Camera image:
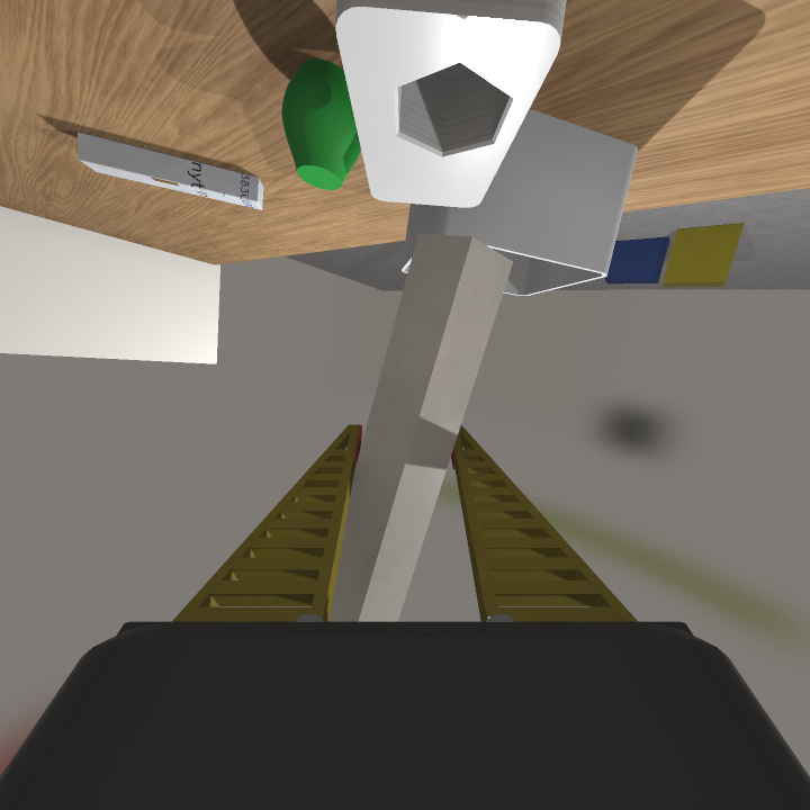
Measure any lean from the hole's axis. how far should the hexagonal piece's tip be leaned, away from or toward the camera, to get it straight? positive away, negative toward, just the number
-2°
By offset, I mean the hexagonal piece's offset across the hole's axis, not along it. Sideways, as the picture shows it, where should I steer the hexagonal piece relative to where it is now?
Further left
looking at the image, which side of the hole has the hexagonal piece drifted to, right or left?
right
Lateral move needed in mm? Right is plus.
-7.9 mm
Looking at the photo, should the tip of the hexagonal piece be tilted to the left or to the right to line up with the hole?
To the left.
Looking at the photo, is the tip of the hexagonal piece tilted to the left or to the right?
To the right.
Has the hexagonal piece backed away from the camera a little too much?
Yes
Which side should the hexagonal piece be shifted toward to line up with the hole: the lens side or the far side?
the lens side
